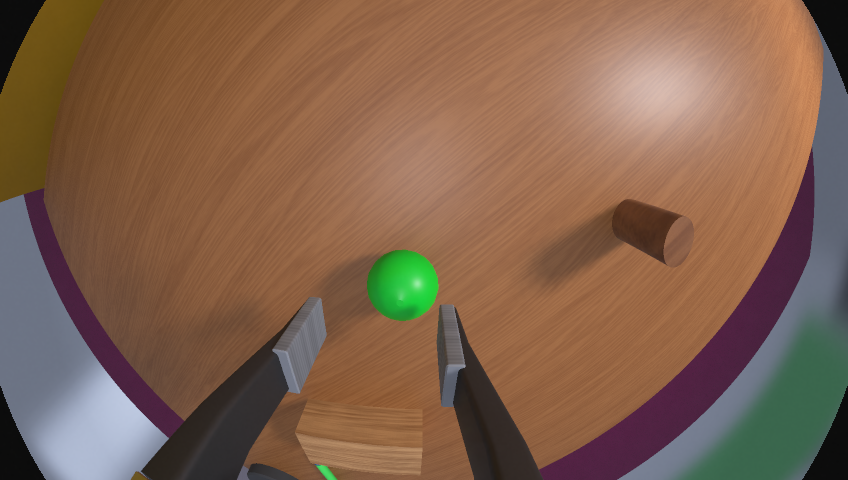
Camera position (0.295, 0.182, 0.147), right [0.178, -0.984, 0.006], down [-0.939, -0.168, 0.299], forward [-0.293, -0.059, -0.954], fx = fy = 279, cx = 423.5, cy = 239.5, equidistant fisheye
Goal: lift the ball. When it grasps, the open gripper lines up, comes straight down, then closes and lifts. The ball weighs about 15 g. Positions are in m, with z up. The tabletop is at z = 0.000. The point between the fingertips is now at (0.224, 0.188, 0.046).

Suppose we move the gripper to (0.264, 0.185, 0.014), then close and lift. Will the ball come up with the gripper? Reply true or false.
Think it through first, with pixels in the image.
Open fingertips: (352, 217) and (455, 220)
Their height above the table: 0.014 m
Way in: clear.
Between the pads: nothing. They close 0.007 m to the side of it.
Answer: false
